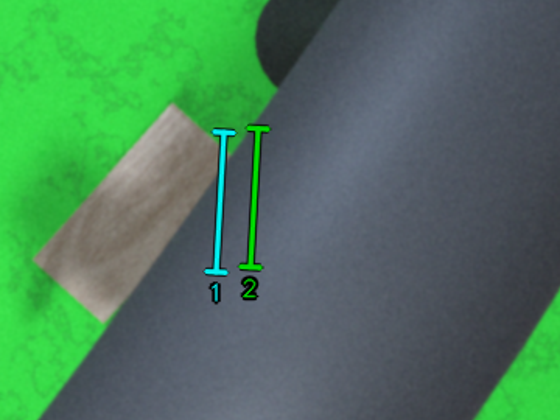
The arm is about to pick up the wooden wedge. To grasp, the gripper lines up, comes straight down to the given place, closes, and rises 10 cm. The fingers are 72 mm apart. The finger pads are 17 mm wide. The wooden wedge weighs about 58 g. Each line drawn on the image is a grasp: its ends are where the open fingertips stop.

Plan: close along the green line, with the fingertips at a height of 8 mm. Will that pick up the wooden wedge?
No
